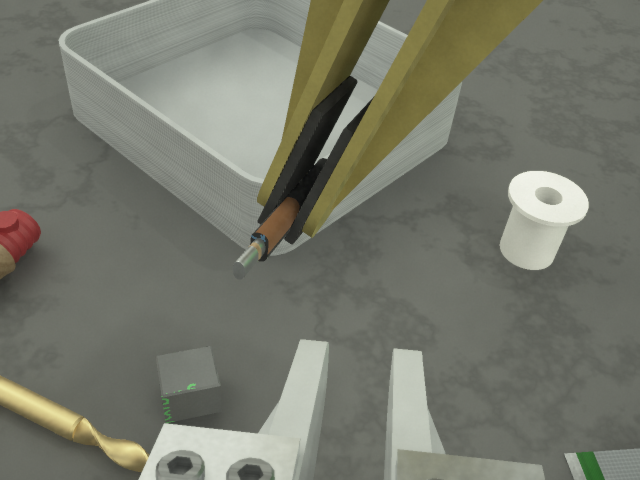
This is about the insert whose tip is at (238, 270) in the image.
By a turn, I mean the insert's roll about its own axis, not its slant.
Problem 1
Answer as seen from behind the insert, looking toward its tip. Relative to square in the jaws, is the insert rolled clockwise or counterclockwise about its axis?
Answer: Clockwise
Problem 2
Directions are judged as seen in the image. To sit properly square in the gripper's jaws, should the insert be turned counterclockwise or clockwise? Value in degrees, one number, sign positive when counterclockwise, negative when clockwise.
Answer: -17
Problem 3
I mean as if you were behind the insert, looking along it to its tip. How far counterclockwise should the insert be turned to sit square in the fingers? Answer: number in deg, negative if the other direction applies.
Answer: 17
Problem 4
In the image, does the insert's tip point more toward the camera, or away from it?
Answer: Toward
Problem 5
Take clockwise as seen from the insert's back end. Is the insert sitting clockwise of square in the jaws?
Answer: Yes
